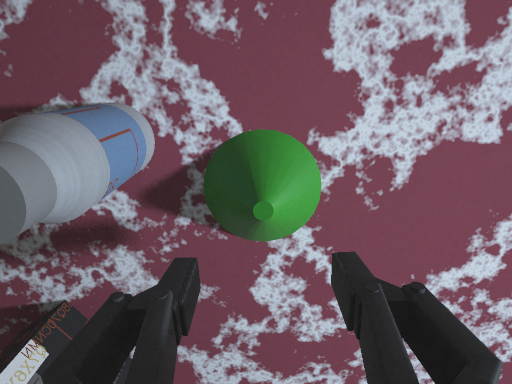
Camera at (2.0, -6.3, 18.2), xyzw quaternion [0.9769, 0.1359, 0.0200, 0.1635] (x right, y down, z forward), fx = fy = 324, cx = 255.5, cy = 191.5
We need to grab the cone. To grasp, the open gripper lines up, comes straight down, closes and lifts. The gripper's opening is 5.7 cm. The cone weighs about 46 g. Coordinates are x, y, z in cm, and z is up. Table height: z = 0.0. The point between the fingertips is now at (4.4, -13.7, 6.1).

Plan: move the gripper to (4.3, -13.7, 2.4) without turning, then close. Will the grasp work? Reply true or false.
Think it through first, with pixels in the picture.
Open fingertips: (208, 235) and (315, 231)
Their height above the table: 2.4 cm
Way in: clear.
The fingers overlap it by 0.5 cm from their tips.
They meet a corner or a slope.
That's too steep for friction to hold.
Answer: false

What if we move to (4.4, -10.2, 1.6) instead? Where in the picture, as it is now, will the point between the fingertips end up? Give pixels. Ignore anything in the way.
(281, 168)

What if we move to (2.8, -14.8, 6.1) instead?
(223, 282)

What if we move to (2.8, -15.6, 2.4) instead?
(226, 255)

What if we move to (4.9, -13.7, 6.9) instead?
(276, 284)

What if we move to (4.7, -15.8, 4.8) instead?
(257, 292)

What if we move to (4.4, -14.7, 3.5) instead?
(258, 259)

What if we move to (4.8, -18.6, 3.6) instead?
(245, 322)

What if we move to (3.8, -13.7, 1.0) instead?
(252, 219)
